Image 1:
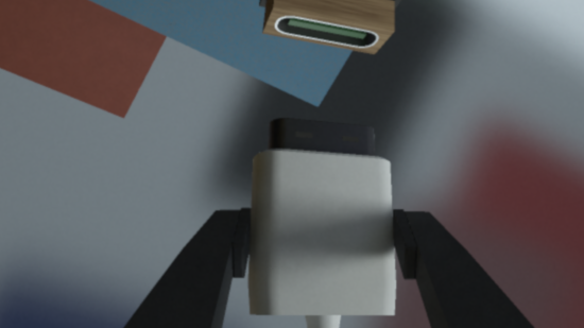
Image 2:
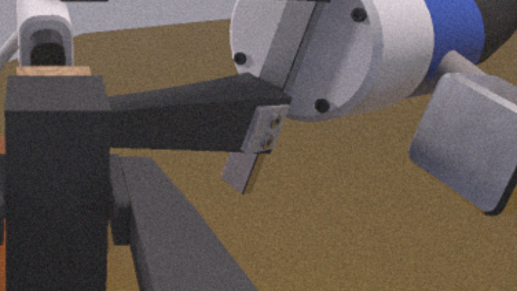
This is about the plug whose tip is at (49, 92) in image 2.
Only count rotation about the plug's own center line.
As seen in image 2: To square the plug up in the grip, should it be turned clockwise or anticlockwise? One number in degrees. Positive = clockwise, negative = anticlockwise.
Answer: 17
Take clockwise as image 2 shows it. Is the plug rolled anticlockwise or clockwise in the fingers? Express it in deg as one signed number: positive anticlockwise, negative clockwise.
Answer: 17
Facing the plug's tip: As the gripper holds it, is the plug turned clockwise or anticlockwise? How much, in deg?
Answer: Anticlockwise, 17°
